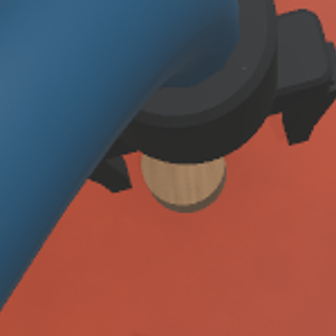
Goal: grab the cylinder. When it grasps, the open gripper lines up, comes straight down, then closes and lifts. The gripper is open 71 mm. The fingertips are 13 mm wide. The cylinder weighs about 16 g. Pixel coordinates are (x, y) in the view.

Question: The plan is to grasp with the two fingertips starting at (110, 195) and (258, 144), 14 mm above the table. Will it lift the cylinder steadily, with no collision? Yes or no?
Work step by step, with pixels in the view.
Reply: Way in: clear.
The fingers overlap it by 11 mm from their tips.
Width at the pads: 36 mm
Once gripped, the pads press on it head-on.
Weight: about 16 g
Center of mass: (184, 168), 1 mm horizontally from the middle of where it's gripped
The pads can hold that.
Answer: Yes
